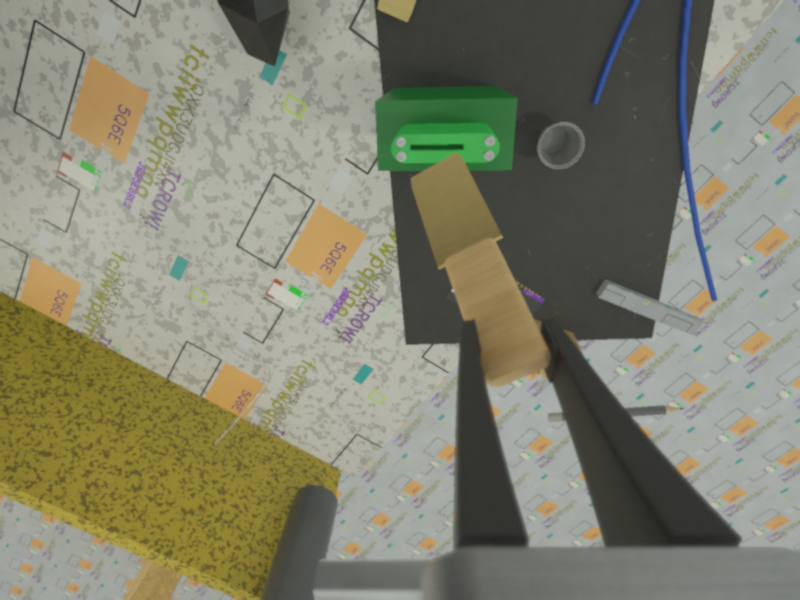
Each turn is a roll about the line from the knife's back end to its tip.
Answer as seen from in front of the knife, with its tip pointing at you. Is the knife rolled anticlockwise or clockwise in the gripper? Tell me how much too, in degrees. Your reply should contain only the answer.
Clockwise, 26°
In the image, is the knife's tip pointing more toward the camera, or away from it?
Away
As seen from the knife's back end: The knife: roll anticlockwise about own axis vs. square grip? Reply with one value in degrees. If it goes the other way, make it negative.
+26
